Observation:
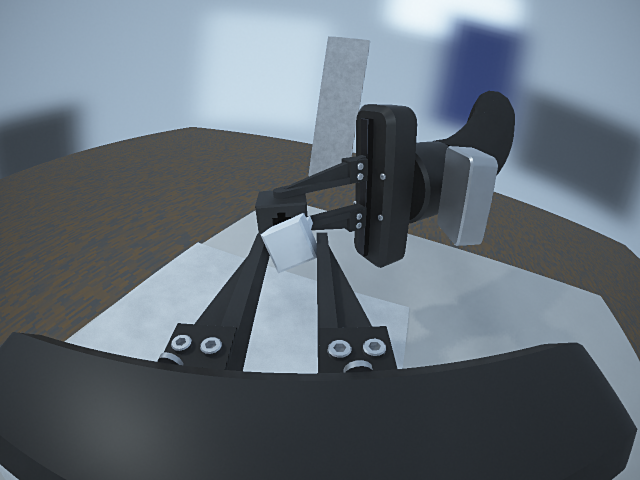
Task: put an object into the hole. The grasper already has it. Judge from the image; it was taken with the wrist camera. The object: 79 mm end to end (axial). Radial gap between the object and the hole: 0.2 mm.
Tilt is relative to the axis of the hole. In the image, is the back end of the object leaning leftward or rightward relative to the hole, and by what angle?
Leftward, 6°
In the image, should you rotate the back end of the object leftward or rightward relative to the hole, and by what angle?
Rightward, 6°
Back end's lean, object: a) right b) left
b
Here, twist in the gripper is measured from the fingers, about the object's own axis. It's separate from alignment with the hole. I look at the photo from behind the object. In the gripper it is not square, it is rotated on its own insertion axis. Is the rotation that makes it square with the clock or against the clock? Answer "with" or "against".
with
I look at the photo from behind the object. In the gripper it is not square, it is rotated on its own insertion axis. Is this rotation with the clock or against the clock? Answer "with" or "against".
against
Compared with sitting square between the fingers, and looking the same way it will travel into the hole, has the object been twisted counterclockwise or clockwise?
counterclockwise
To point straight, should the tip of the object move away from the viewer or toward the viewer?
toward
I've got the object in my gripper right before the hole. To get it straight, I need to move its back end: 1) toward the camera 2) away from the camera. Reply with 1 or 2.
2
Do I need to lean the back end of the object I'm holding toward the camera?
No.
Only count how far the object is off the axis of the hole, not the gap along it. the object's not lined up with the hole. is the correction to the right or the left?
to the left
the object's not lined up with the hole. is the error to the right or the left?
to the right
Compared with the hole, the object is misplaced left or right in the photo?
Right
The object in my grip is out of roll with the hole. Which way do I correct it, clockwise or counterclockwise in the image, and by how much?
Clockwise, by 20°.
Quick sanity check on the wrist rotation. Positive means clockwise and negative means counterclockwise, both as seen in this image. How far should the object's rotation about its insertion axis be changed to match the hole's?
20°
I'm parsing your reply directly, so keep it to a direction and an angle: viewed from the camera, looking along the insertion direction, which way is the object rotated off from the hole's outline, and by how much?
counterclockwise 20°
